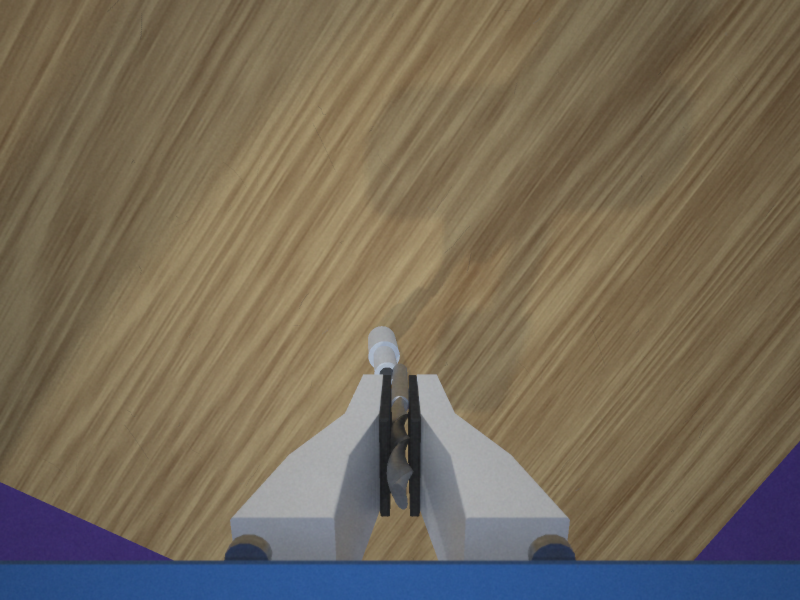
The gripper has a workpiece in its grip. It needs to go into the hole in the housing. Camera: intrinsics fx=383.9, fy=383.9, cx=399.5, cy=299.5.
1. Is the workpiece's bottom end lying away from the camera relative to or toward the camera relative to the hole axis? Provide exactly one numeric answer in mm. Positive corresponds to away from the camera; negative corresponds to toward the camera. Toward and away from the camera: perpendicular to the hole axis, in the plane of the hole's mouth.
-0.8
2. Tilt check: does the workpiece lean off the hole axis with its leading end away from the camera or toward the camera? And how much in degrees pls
away, 6 degrees
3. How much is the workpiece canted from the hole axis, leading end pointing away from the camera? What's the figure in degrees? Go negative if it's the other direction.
6
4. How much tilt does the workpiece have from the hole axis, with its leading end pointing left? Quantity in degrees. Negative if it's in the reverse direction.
-4
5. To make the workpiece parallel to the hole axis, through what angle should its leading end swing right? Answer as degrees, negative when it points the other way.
-4
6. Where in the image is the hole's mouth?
(386, 374)
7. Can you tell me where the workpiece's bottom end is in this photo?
(400, 370)
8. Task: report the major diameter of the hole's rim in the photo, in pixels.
15 px
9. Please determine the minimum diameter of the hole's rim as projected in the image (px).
14 px
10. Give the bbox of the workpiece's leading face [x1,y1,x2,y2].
[394, 364, 405, 375]
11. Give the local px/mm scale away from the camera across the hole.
2.5
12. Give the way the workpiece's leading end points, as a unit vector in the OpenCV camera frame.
[0.00, -0.12, 0.99]
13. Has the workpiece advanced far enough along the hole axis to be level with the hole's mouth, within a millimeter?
yes
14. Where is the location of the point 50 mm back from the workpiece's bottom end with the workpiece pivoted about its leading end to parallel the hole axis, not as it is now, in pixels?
(418, 447)
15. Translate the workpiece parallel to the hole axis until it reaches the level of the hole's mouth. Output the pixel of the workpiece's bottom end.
(399, 369)
